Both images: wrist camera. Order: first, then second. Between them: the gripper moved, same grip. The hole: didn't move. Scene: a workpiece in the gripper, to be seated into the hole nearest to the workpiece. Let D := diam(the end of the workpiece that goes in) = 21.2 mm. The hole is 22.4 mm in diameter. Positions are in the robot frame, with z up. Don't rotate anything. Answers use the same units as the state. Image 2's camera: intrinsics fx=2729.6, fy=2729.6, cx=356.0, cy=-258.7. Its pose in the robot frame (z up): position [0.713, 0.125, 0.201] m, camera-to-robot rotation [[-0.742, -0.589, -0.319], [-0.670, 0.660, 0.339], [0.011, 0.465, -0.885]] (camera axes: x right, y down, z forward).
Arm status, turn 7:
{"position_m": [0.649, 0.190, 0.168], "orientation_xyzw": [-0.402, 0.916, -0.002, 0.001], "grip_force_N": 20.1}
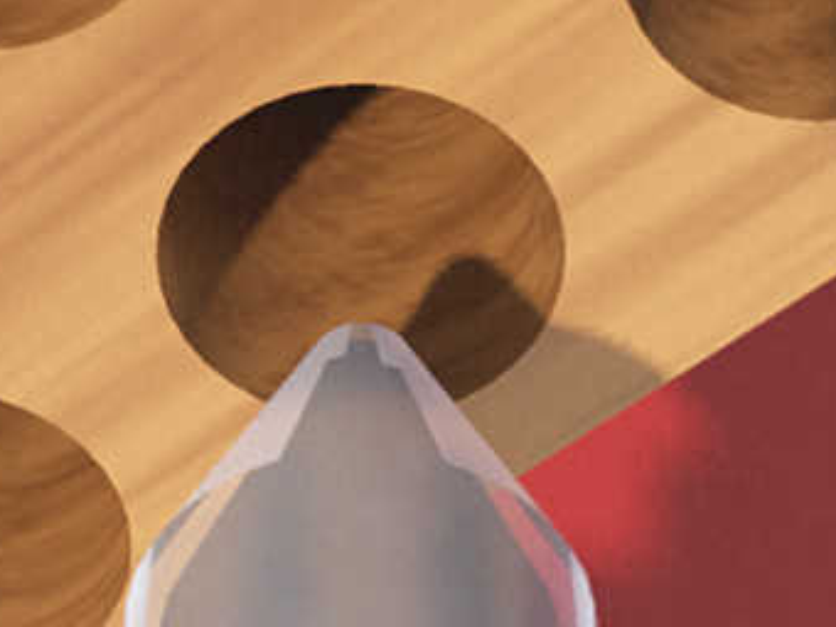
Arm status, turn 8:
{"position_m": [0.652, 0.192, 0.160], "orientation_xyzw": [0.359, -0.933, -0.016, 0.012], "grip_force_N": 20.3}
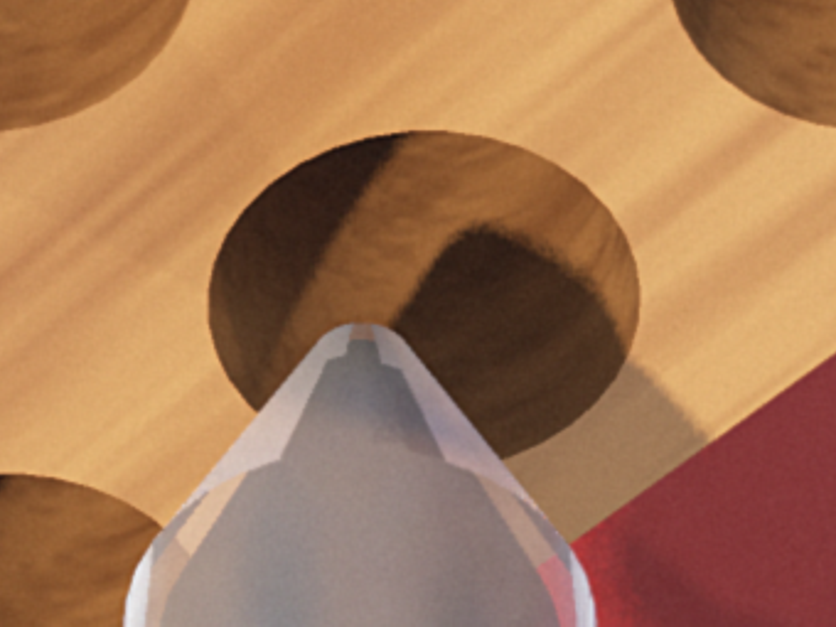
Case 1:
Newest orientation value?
[0.359, -0.933, -0.016, 0.012]
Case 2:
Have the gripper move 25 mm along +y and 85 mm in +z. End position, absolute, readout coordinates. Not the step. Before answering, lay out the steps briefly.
Now at [0.652, 0.192, 0.160]
Move by [0.000, 0.025, 0.085]
x: 0.652 + 0.000 = 0.652
y: 0.192 + 0.025 = 0.217
z: 0.160 + 0.085 = 0.245
Final answer: [0.652, 0.217, 0.245]
